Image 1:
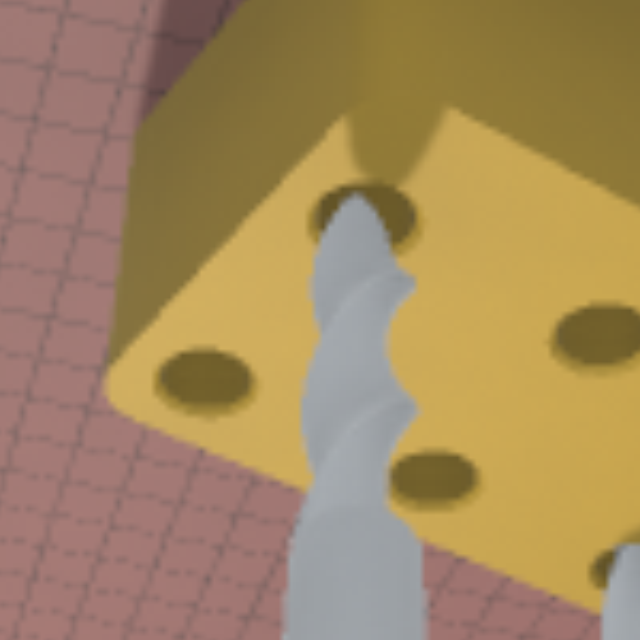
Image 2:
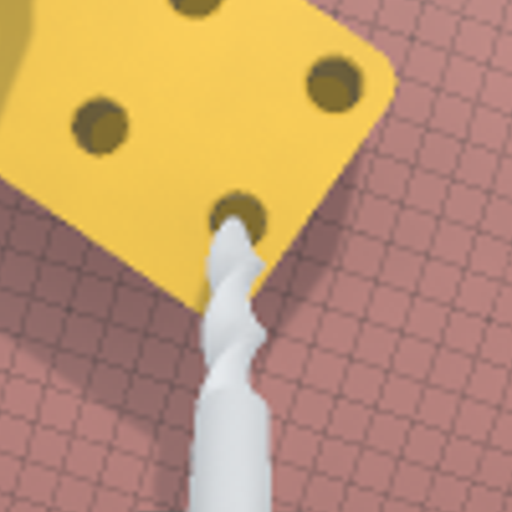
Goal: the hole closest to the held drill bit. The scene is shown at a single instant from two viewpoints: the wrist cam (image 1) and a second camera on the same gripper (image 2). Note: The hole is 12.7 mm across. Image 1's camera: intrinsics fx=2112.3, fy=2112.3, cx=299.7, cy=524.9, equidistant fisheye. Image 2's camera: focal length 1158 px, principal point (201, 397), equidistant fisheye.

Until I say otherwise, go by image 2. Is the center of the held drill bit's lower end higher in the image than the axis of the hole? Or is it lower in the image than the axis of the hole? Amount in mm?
Lower, 4 mm
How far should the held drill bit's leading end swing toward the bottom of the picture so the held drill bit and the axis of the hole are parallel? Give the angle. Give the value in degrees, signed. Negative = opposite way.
23
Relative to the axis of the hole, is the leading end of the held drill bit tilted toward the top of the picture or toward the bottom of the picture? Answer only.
Up
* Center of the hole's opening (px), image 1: (365, 223)
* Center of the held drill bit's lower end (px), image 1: (365, 240)
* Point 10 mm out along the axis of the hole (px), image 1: (364, 282)
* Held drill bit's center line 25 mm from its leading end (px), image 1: (362, 330)
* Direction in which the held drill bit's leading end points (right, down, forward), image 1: [0.04, -0.52, 0.85]
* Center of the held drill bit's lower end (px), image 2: (237, 241)
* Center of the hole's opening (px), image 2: (237, 222)
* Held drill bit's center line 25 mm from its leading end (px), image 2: (235, 290)
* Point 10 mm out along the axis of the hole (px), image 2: (237, 222)
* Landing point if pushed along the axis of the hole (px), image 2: (237, 240)
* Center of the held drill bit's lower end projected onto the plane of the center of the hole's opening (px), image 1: (365, 200)
